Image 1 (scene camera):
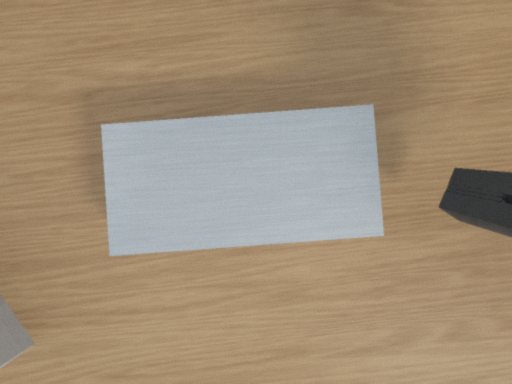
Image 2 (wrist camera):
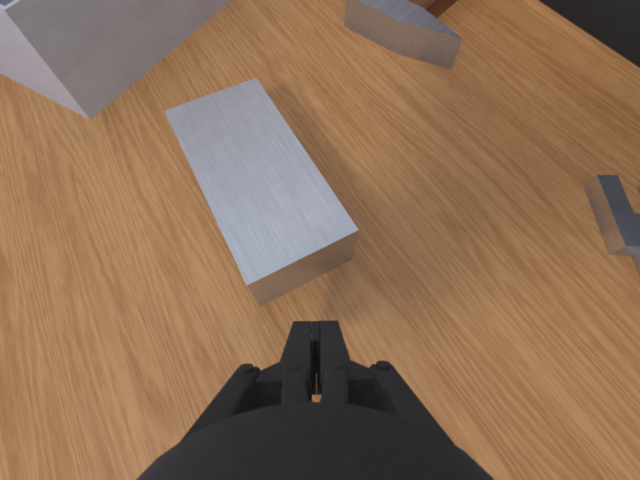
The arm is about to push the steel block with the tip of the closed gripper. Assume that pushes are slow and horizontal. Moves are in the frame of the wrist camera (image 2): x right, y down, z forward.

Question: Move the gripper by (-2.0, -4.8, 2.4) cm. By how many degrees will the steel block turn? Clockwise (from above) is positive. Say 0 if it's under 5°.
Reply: 0
